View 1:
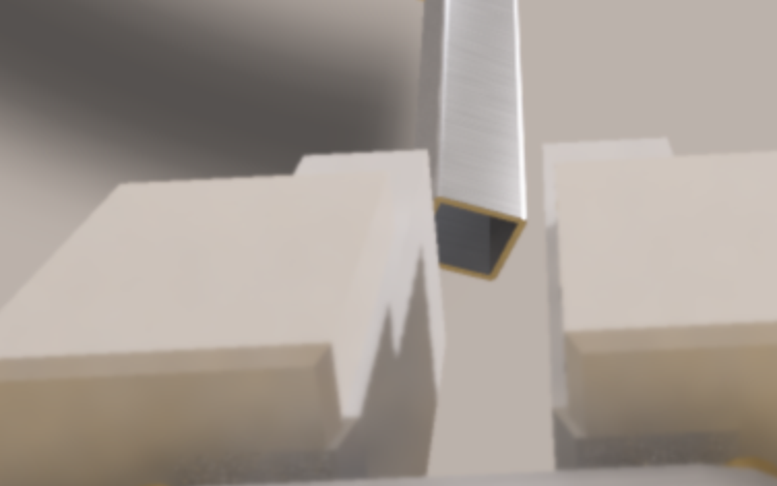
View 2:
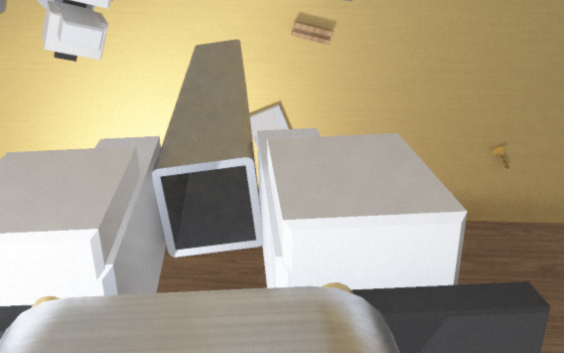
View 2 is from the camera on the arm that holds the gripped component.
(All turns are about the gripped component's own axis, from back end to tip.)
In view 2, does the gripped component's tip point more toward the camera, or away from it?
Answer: Away
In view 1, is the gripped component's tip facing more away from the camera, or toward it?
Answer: Toward
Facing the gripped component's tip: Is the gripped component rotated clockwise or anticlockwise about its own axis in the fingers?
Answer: Clockwise
